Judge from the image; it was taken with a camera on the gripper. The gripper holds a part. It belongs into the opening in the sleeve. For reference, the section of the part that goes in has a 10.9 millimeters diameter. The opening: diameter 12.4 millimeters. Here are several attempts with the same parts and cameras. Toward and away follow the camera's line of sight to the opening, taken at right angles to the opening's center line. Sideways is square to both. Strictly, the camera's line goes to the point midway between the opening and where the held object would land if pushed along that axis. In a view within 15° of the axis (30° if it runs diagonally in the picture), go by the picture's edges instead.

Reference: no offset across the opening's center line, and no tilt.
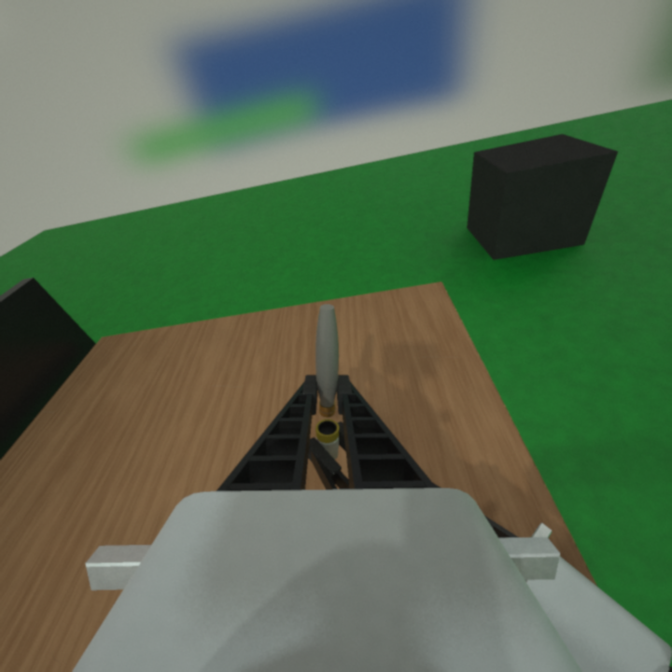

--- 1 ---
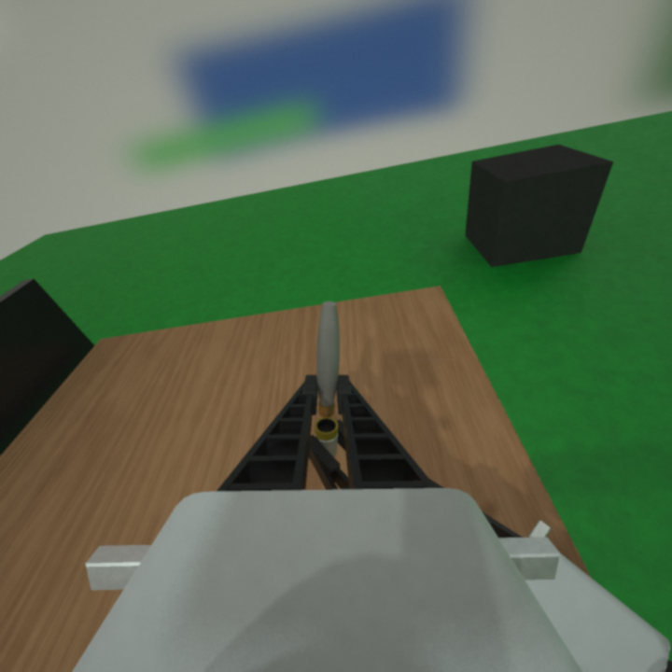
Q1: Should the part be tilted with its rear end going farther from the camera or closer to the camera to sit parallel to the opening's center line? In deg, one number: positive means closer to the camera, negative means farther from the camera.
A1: 2
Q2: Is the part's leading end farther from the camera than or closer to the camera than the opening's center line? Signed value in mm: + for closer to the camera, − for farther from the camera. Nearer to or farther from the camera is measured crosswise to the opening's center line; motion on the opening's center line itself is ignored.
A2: 2
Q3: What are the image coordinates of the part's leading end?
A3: [326, 412]
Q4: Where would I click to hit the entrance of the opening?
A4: [326, 425]
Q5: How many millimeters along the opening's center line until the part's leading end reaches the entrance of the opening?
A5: 14 mm

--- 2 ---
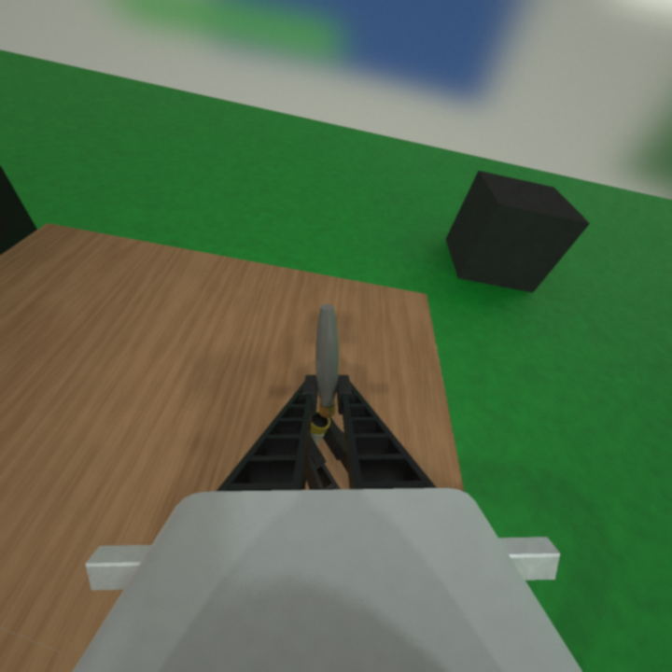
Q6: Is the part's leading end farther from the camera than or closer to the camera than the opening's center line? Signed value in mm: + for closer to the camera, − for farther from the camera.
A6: 5
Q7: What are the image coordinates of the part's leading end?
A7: [327, 412]
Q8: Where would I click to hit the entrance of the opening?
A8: [319, 419]
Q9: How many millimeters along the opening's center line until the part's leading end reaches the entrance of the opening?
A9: 16 mm

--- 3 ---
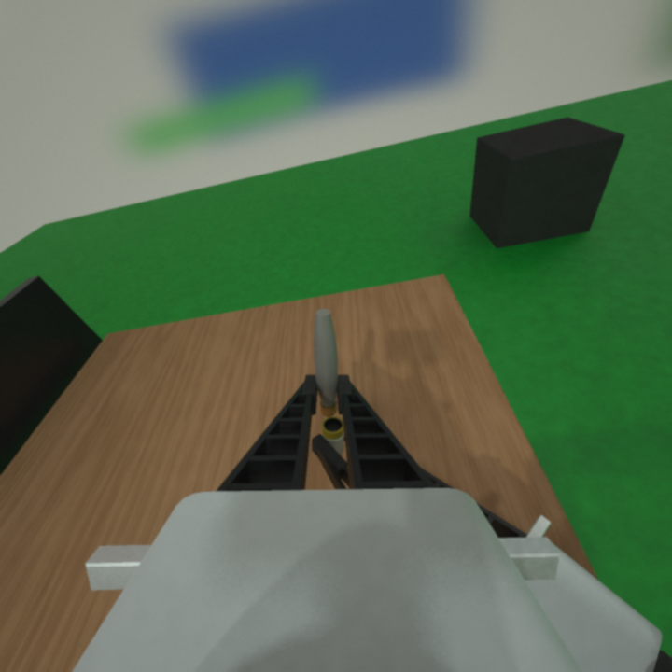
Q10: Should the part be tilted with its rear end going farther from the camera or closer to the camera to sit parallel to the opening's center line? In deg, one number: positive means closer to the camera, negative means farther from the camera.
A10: -3
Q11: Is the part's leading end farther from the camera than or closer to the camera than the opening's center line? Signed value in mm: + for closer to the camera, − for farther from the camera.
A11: 4
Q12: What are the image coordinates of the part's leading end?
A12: [328, 411]
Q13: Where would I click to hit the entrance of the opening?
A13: [332, 424]
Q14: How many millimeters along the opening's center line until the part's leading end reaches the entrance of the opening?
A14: 17 mm

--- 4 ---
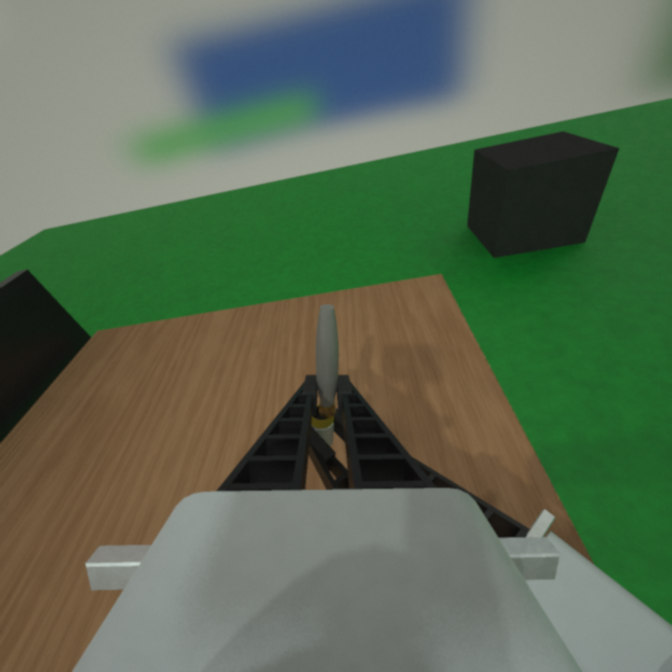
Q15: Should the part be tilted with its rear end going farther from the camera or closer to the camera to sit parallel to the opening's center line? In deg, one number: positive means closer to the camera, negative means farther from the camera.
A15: 0
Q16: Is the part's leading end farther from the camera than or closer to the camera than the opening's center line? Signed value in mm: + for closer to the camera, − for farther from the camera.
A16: 0
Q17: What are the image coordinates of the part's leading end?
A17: [327, 412]
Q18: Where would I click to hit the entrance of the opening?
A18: [321, 412]
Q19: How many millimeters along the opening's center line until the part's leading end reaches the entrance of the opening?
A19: 0 mm

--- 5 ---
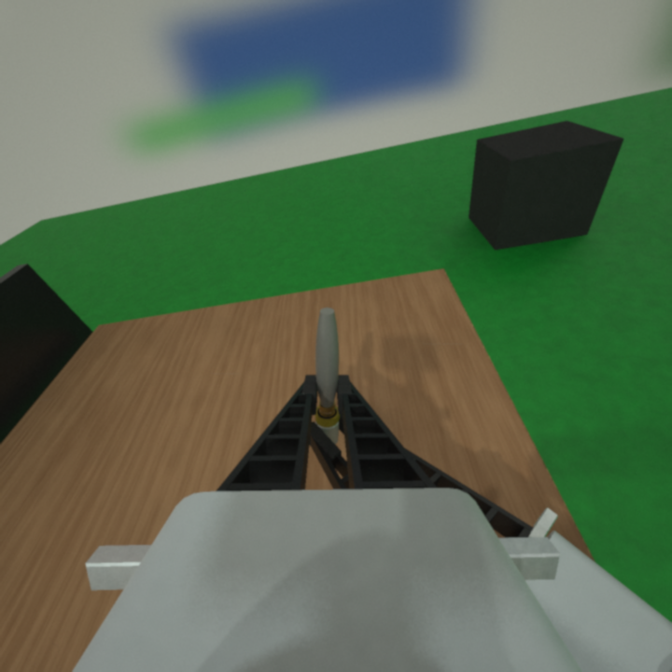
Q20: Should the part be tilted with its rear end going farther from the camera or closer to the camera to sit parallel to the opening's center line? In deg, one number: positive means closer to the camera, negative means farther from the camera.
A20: -2
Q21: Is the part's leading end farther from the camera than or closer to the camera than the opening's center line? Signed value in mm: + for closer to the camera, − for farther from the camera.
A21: 0
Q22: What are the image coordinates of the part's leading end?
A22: [327, 411]
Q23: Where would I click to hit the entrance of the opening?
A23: [327, 411]
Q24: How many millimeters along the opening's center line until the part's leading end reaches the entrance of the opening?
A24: 0 mm
